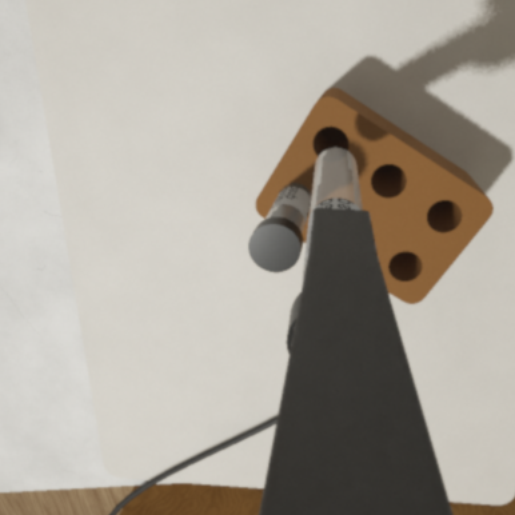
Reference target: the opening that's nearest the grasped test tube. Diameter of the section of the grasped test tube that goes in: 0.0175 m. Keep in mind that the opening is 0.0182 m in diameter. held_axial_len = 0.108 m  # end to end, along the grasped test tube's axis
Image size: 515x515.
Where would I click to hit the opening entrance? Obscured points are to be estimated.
(330, 144)
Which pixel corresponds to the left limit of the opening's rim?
(312, 144)
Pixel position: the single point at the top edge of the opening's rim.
(330, 126)
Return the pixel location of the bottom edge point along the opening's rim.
(330, 162)
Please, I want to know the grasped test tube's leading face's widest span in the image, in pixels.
37
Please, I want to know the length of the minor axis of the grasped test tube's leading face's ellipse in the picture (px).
35
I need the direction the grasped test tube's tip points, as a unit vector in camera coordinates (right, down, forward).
[-0.01, -0.39, 0.92]
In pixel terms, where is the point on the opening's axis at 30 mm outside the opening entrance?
(326, 158)
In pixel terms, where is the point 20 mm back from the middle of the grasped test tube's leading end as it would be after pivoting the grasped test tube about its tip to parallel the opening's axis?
(333, 180)
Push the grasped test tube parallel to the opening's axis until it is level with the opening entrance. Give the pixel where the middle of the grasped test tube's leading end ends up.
(339, 148)
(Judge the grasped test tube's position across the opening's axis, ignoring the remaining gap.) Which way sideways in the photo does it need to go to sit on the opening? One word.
left
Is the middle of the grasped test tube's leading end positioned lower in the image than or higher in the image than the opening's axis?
lower
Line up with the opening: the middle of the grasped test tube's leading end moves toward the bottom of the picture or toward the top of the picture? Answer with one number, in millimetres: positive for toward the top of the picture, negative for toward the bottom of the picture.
+1.9
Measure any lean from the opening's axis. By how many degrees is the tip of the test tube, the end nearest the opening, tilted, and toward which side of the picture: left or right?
3° to the left
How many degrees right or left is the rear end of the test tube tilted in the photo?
3° right.
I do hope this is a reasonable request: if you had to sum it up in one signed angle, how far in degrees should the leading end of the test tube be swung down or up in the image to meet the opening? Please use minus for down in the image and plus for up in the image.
-5°
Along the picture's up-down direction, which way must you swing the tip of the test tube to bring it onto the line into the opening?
Downward
